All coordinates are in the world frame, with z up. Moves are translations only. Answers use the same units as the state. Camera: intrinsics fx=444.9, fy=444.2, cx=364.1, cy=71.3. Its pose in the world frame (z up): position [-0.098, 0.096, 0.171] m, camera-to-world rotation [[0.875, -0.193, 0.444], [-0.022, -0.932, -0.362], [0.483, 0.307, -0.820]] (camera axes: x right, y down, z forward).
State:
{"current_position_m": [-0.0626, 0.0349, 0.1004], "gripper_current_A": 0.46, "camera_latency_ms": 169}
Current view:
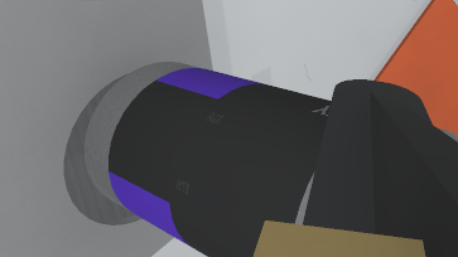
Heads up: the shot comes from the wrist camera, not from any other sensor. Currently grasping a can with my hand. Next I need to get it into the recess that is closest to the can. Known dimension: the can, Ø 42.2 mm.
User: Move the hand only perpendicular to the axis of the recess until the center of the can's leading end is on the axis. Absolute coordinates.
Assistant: [-0.0638, 0.0296, 0.1013]

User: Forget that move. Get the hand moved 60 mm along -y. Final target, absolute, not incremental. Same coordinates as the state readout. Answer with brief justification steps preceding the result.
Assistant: Now at [-0.0626, 0.0349, 0.1004]
Move by [0.0000, -0.0600, 0.0000]
x: -0.0626 + 0.0000 = -0.0626
y: 0.0349 - 0.0600 = -0.0251
z: 0.1004 + 0.0000 = 0.1004
Answer: [-0.0626, -0.0251, 0.1004]
